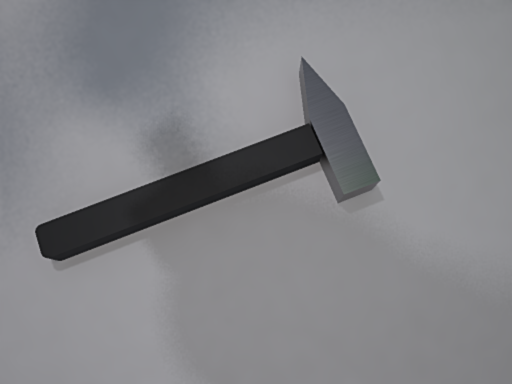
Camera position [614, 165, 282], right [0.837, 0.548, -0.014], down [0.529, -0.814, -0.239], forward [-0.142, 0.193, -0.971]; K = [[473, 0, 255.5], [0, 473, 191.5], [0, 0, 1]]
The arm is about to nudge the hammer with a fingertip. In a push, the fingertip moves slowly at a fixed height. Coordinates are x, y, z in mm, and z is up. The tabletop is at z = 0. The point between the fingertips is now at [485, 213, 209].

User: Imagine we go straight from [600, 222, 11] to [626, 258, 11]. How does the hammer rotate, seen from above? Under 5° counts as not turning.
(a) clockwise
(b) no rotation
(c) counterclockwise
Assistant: c

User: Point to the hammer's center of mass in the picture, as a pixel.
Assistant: [317, 145]
